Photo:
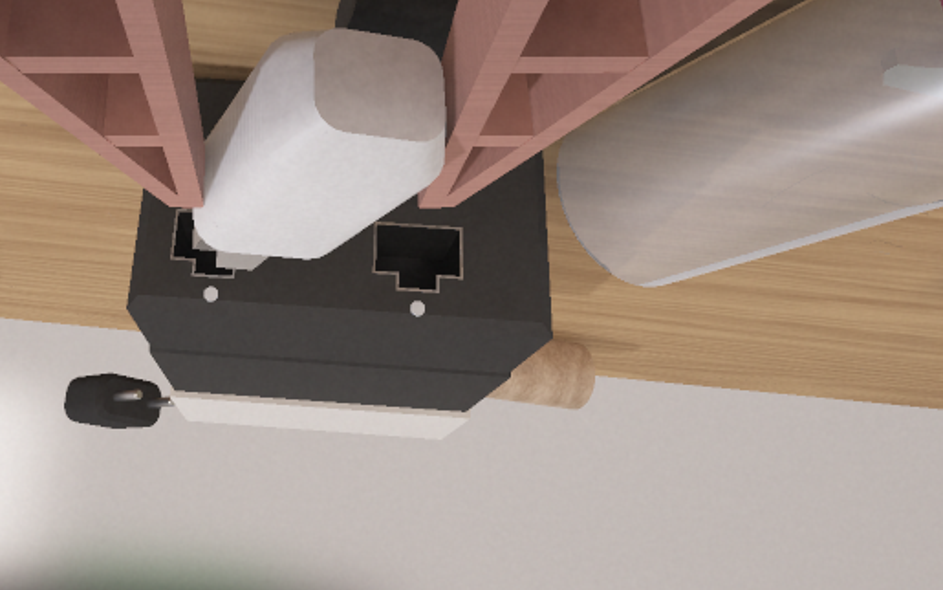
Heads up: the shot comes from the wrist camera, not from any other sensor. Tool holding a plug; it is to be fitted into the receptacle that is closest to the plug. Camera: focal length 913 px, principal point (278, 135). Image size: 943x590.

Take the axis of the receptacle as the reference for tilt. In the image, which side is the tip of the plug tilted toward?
Left
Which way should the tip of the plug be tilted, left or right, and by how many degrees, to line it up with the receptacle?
Right, 17 degrees
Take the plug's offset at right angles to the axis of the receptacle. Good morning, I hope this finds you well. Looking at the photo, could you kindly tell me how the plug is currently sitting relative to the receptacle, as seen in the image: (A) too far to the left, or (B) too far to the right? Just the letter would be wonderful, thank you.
B
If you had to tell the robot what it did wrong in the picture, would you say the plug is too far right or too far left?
I'd say it's too far right.
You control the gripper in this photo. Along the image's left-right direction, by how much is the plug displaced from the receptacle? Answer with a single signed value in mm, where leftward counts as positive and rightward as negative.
-2.6 mm
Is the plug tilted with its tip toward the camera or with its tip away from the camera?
It's tilted 6° with its tip away from the camera.
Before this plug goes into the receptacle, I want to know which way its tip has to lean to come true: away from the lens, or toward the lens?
Toward the lens
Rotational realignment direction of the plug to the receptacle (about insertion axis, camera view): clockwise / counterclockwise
clockwise
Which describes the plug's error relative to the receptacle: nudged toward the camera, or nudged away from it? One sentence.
It's nudged toward the camera.
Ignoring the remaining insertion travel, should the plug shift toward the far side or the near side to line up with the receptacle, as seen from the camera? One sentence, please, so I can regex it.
It should shift toward the far side.
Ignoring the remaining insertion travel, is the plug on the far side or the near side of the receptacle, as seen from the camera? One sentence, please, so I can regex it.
It is on the near side.
